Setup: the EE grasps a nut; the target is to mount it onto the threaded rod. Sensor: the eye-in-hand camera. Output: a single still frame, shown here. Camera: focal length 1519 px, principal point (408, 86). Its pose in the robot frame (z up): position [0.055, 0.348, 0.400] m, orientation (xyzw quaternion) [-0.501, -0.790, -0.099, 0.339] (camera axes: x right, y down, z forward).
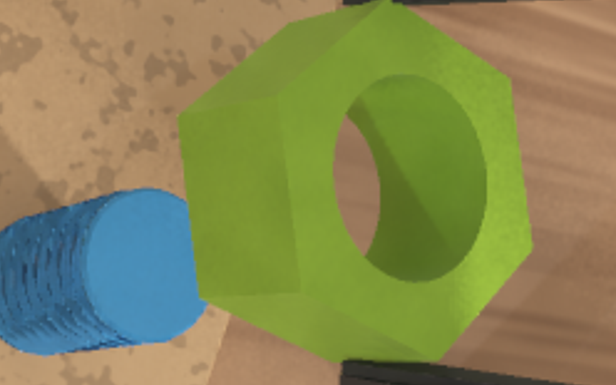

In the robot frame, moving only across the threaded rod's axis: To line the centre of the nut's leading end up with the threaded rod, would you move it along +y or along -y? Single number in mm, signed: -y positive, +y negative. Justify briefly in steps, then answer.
Move down in the image ≈ 3.6 mm, along [0.81, 0.58, 0.00]
Move farther from the camera ≈ -0.9 mm, along [-0.58, 0.81, 0.00]
y: 3.6 × 0.58 + -0.9 × 0.81 = 1.4 mm
Answer: -1.4

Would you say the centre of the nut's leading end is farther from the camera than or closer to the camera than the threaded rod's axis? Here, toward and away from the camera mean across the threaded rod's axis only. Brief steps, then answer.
Leading end at (307, 191), threaded rod at (153, 263)
Gap along the axis ≈ 26.2 mm
Pushed straight on, it lands at (154, 226)
Its miss has a component of 8.2 px farther from the camera
Scale that way ≈ 8.78 px/mm
Offset = 8.2 / 8.78 = 0.9 mm
Answer: farther

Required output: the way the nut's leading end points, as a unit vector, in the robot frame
[-0.02, -0.06, -1.00]

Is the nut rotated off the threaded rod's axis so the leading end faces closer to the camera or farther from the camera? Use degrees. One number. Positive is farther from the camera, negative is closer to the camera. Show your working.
If it were straight, the nut would be seen about 37° from end-on
It's seen about 39° from end-on
Its rear end leans 39 - 37 = 2° farther from the camera, so its leading end points closer to the camera
Answer: -2

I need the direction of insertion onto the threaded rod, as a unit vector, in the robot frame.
[0.00, 0.00, -1.00]

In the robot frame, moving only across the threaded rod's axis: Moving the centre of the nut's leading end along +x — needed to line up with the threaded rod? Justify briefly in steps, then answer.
Move down in the image ≈ 3.6 mm, along [0.81, 0.58, 0.00]
Move farther from the camera ≈ -0.9 mm, along [-0.58, 0.81, 0.00]
x: 3.6 × 0.81 + -0.9 × -0.58 = 3.4 mm
Answer: yes

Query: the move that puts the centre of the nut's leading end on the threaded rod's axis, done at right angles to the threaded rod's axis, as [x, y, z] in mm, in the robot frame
[3.5, 1.3, 0.0]

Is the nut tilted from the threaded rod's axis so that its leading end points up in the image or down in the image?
up

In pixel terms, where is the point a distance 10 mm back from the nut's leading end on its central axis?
(384, 181)

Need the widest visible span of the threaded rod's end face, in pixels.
146 px

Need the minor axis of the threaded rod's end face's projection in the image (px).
127 px

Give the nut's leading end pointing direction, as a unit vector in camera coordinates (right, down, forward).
[-0.67, 0.14, 0.73]

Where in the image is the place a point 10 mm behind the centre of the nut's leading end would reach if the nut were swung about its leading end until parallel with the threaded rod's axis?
(379, 175)
